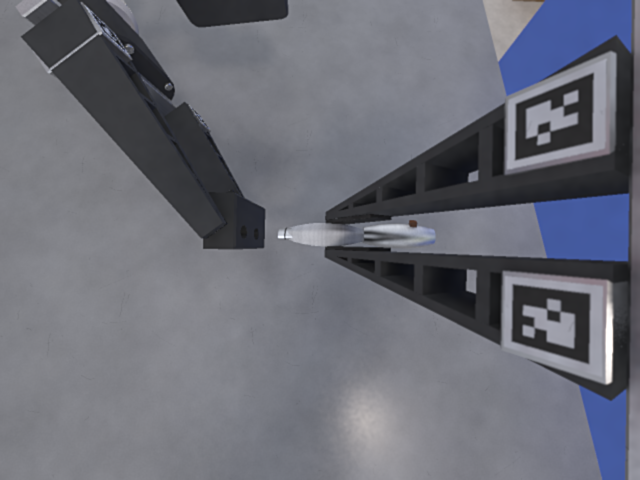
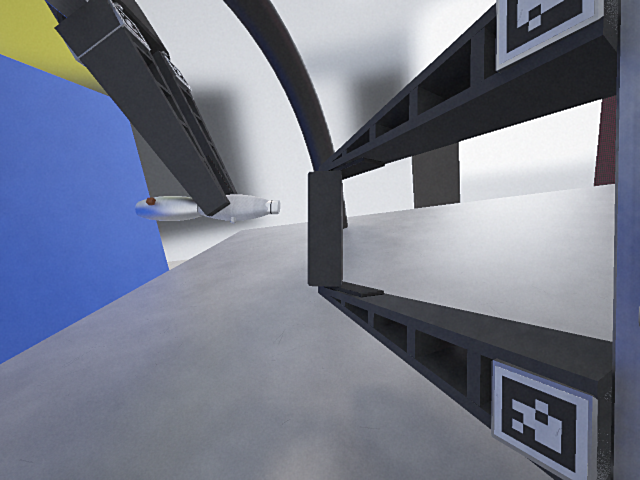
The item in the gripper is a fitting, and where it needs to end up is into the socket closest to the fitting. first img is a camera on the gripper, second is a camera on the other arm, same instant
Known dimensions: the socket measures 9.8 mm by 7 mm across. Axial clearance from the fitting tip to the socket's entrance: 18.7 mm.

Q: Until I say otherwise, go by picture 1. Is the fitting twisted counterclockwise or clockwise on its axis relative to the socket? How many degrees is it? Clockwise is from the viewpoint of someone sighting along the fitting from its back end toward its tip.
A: Counterclockwise, 27°

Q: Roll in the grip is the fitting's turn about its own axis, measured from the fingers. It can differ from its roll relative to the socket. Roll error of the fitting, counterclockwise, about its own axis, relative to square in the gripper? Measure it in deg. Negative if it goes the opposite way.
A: +27

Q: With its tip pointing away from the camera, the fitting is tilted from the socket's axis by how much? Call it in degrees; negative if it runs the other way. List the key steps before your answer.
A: If it were straight, the fitting would be seen about 78° from end-on
It's seen about 78° from end-on
Its back end leans 78 - 78 = 0°
=> 0

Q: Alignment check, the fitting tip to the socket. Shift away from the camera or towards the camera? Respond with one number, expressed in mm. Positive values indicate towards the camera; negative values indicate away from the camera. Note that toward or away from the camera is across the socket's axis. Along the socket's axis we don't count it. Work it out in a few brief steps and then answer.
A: Picture 1: tip at [279, 233], socket at [244, 232]
Picture 2: tip at [278, 207], socket at [312, 203]
Let g be the gap along the axis, d the offset away from picture 1's camera, and s the offset downward in picture 1
s ≈ 0.3 mm
In picture 1 it looks 18.2 mm out along the axis: 0.94 g + 0.33 d = 18.2
In picture 2 it looks 1.7 mm across the axis (down is positive): 0.98 d + 0.2 s = 1.7
Solving: g = 18.8 mm, d = 1.7 mm
=> +1.7
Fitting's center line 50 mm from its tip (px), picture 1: [373, 235]
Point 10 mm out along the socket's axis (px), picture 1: [262, 232]
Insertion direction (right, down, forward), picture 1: [-1.00, -0.02, 0.04]
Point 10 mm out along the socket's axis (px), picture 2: [294, 203]
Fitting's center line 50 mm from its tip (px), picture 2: [192, 208]
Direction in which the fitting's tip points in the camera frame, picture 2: [1.00, 0.00, -0.09]
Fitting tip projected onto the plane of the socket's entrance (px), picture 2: [312, 206]
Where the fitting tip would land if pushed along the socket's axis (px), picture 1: [245, 232]
